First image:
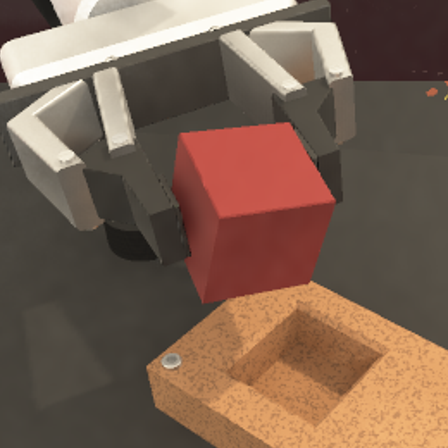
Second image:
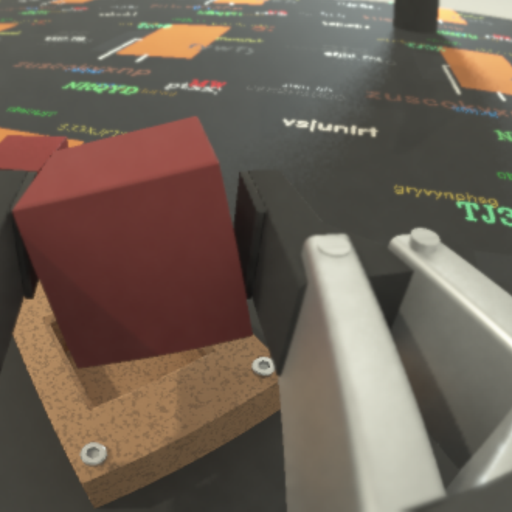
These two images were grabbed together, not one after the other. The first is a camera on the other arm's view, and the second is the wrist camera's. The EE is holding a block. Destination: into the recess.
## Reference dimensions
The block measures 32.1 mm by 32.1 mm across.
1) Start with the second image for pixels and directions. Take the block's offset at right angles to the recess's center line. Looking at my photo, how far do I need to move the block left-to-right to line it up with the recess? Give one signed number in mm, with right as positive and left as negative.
-10.0 mm
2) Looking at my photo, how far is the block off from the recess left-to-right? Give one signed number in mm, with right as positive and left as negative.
+10.0 mm
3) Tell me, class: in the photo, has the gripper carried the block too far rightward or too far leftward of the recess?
It has carried it too far rightward.
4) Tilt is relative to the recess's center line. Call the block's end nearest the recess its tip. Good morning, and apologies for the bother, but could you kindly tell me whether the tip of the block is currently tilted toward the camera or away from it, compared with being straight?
Toward
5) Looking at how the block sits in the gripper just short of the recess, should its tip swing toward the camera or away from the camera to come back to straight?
Its tip should swing 12° away from the camera.
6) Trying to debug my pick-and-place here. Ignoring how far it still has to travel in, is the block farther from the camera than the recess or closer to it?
Closer
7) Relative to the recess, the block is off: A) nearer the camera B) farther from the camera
A
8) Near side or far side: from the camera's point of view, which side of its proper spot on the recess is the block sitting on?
Near side
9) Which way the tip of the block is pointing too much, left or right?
It points too much to the right.
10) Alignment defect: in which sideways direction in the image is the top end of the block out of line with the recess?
Left
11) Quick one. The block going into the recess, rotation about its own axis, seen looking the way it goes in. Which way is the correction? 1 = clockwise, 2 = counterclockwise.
2
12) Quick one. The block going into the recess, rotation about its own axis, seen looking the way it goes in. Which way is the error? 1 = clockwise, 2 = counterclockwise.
1
